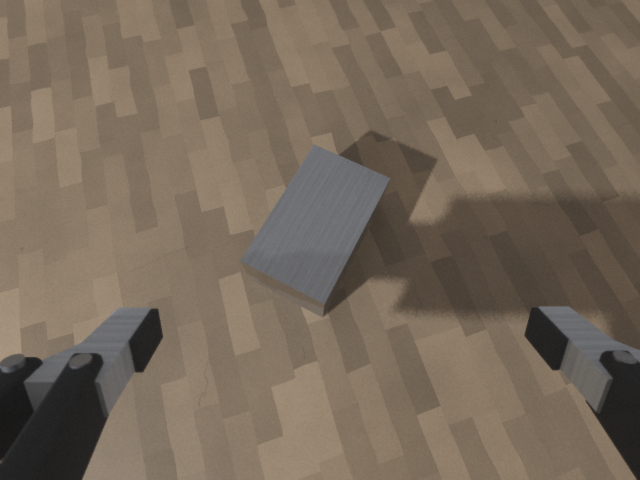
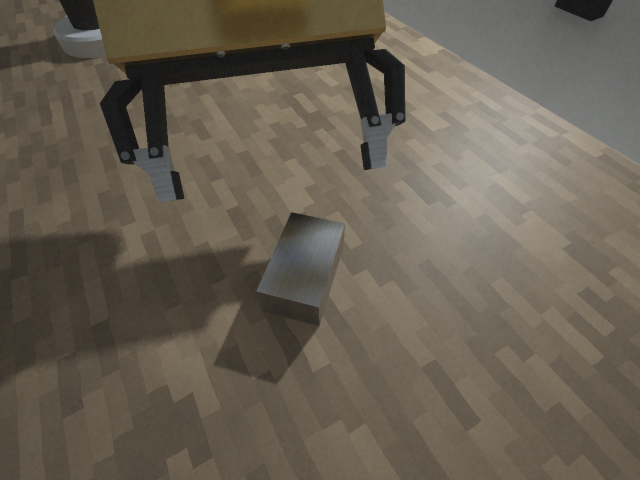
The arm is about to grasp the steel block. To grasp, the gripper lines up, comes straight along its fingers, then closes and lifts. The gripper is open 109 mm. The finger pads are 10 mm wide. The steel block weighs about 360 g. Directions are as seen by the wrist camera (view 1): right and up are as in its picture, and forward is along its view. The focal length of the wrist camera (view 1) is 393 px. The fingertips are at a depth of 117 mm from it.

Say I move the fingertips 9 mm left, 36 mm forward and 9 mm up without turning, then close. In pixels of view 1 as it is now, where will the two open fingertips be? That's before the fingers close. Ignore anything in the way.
(176, 279) and (455, 278)

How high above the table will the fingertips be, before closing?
10 mm

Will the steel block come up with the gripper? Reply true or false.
true

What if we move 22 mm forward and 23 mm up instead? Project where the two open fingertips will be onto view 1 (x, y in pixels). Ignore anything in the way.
(186, 242) and (494, 243)

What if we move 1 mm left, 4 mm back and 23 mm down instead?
(153, 405) and (531, 402)
